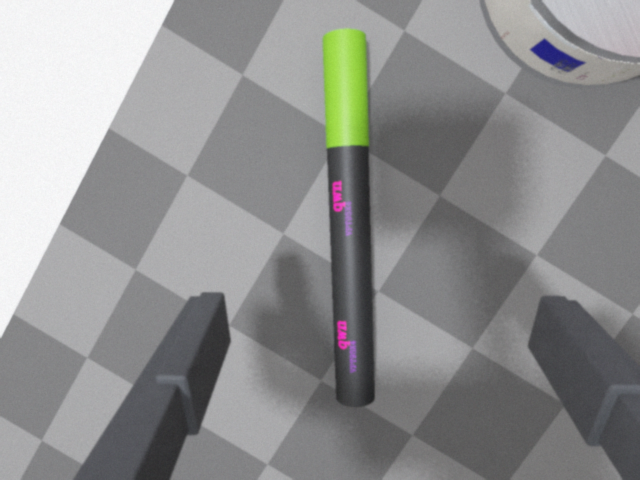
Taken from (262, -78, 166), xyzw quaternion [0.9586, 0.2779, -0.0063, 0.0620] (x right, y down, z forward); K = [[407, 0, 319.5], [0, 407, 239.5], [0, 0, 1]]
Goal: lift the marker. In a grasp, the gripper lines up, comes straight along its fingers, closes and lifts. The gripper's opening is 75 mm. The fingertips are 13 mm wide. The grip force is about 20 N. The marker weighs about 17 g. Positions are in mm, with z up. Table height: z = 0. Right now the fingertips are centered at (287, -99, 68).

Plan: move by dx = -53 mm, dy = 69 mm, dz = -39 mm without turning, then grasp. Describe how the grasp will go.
The fingers miss it, and close on air.
